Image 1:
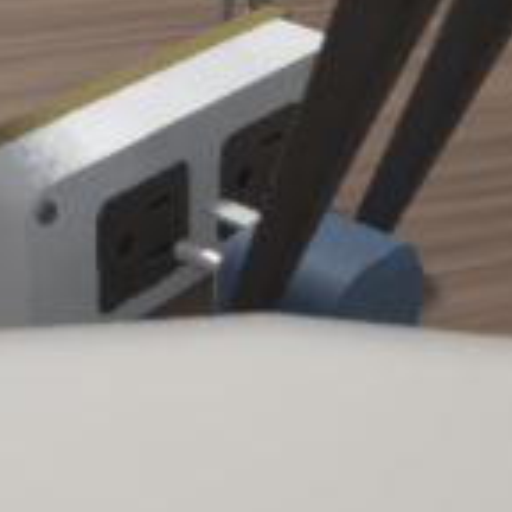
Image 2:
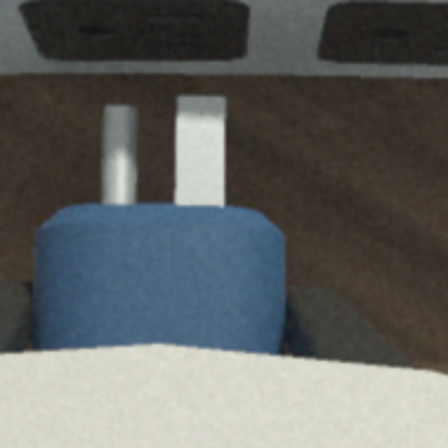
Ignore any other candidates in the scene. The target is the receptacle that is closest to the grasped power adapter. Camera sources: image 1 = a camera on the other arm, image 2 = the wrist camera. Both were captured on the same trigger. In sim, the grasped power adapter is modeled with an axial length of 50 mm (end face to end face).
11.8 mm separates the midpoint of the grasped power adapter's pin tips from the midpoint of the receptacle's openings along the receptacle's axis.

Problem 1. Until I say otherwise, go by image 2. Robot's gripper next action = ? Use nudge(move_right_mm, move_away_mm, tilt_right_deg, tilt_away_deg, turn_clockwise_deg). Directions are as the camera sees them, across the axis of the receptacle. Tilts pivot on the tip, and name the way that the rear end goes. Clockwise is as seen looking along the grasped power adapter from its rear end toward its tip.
nudge(-3.7, 2.4, 0, 0, -3)
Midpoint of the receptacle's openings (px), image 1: (145, 237)
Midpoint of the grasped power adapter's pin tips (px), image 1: (197, 239)
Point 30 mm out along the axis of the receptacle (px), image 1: (251, 284)
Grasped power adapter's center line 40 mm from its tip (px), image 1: (347, 304)
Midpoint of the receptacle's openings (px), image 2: (138, 32)
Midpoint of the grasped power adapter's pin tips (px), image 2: (162, 107)
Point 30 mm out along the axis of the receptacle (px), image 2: (133, 238)
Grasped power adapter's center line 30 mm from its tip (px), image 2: (158, 321)
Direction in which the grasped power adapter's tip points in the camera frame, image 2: [0.02, -0.99, 0.14]
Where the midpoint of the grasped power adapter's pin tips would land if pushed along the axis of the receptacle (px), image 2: (164, 27)
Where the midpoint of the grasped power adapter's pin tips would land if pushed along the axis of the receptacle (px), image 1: (156, 222)
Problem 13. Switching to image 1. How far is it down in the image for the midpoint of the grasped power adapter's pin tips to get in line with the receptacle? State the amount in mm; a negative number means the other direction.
4.1
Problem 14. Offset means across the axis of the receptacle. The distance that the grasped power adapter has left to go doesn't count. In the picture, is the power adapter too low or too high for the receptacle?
It's too high in the picture.
